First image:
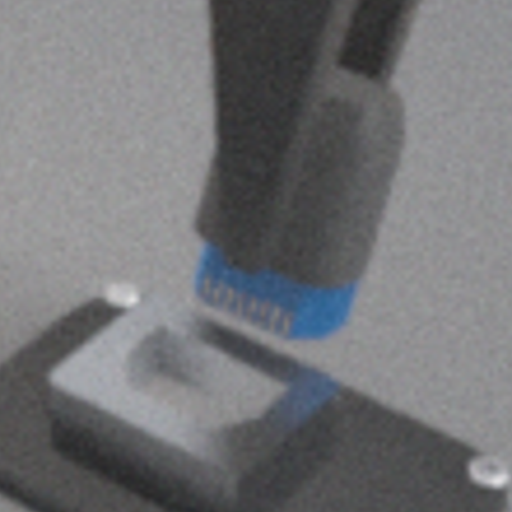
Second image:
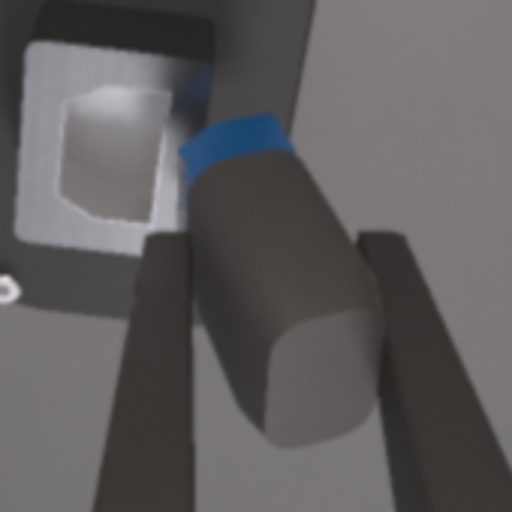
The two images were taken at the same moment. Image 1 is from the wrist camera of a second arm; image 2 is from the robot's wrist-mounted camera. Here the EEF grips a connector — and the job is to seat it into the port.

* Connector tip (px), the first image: (261, 309)
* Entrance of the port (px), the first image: (195, 380)
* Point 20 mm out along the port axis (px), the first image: (199, 267)
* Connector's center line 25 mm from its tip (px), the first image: (307, 152)
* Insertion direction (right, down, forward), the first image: [-0.04, 0.81, 0.59]
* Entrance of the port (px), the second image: (110, 155)
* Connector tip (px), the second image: (222, 182)
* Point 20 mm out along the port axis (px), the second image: (95, 246)
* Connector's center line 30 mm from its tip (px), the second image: (303, 340)
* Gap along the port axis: 3 mm
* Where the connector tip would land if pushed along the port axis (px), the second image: (222, 170)
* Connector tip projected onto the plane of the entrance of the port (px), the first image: (260, 325)
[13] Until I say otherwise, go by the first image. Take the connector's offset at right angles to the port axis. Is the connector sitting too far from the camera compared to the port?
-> Yes
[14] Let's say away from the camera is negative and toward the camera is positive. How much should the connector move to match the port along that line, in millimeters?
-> +13 mm
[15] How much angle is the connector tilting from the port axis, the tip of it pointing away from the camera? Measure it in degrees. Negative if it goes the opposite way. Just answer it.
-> -15.6
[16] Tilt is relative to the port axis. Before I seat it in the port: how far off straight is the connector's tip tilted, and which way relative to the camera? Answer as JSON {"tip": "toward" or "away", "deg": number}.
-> {"tip": "toward", "deg": 15.6}
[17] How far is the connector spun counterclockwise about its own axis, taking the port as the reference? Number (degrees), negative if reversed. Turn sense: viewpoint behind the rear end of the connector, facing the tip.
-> 6.6
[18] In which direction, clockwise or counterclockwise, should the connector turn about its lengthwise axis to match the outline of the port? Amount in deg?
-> Clockwise, 6.6 degrees
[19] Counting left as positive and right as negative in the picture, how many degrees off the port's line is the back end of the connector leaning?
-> -12.0°
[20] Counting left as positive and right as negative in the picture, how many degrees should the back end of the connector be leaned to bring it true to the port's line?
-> 12.0°
